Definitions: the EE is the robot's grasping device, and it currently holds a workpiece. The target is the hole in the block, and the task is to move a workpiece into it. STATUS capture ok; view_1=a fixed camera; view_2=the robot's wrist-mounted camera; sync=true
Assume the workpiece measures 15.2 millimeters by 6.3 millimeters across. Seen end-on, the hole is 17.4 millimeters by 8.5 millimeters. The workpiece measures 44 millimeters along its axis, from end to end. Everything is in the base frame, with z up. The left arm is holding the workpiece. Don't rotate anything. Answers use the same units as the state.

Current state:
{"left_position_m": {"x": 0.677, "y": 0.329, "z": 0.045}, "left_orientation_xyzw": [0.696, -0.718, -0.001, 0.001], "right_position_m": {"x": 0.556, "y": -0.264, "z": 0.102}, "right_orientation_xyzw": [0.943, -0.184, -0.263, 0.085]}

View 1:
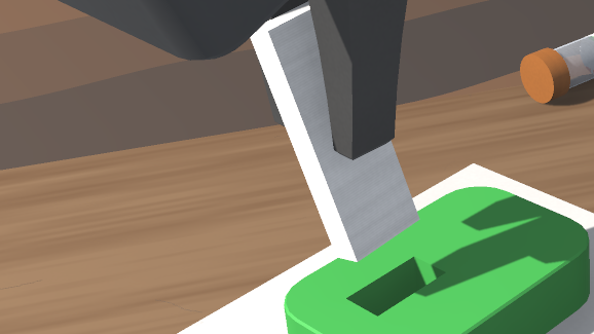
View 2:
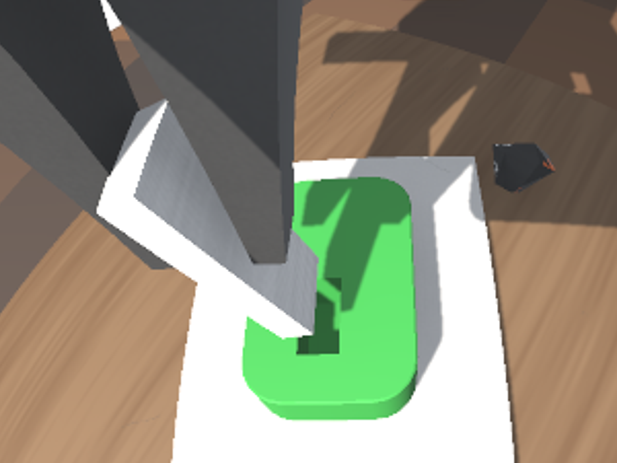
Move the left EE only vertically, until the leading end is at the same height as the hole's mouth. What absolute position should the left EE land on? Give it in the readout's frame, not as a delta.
{"x": 0.677, "y": 0.329, "z": 0.035}
